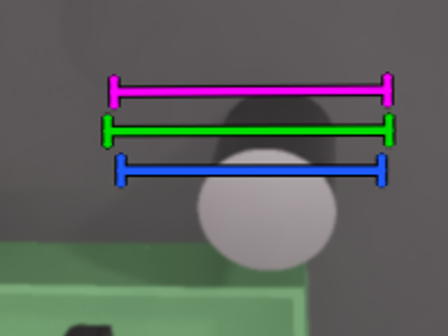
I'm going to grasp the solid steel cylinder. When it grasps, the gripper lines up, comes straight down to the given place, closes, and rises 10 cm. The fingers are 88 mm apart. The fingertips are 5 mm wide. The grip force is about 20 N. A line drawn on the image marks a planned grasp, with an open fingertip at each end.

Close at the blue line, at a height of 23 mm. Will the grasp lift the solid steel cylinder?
Yes.
